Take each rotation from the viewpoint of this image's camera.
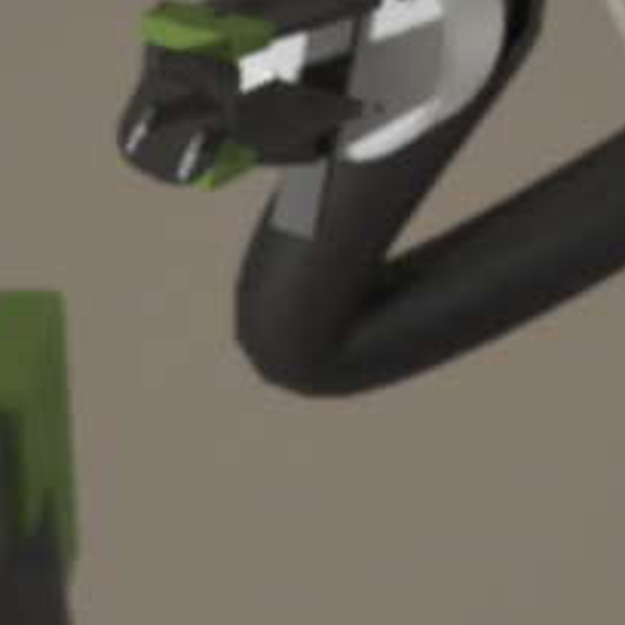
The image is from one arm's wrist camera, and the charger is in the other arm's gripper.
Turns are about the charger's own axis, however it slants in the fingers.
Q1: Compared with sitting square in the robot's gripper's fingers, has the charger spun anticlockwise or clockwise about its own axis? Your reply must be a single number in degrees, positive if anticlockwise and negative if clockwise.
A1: -17
